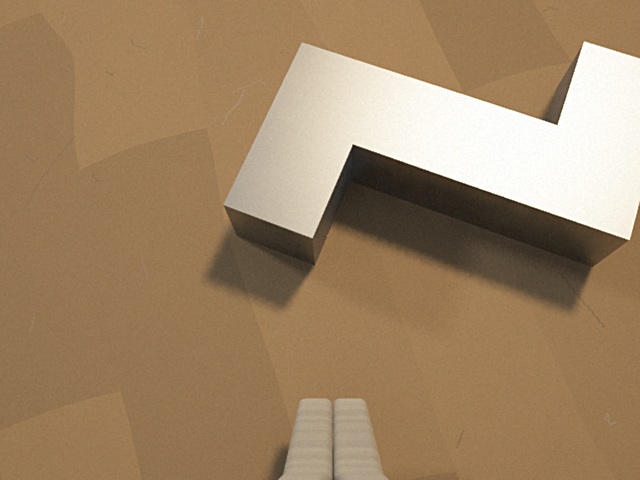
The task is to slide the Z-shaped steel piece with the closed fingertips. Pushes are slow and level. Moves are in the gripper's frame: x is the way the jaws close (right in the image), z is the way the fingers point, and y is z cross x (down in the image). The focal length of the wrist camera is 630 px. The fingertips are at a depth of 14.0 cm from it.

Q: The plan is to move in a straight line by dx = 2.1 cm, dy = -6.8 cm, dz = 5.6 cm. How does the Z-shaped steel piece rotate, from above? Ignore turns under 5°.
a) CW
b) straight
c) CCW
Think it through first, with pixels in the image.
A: The push goes from (332, 439) to (405, 94).
In the image, it goes mostly up.
The center of mass is at (447, 155).
The push's line passes left of the center of mass.
Pushing up, left of the center of mass, turns it clockwise.
Answer: a
